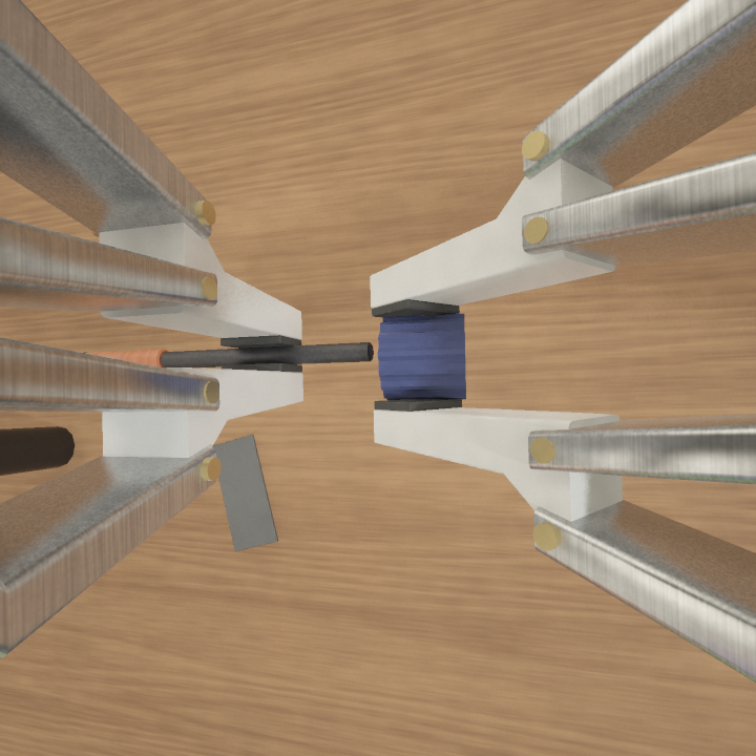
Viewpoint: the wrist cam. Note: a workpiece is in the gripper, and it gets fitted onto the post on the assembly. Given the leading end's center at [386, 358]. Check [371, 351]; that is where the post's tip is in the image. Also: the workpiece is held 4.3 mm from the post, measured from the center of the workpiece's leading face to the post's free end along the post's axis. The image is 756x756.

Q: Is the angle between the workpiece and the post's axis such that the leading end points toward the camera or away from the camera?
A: Toward
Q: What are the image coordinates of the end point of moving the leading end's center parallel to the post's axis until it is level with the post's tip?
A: [371, 359]
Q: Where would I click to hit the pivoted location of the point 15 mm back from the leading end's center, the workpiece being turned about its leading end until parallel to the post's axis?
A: [437, 356]
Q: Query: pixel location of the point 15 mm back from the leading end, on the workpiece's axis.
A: [437, 357]
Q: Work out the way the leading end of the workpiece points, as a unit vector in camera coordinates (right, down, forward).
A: [-0.98, 0.02, 0.20]
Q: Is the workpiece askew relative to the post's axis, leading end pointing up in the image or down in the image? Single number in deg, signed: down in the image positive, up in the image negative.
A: 0
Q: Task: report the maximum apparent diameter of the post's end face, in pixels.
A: 16 px
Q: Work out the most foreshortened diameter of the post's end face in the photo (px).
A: 4 px
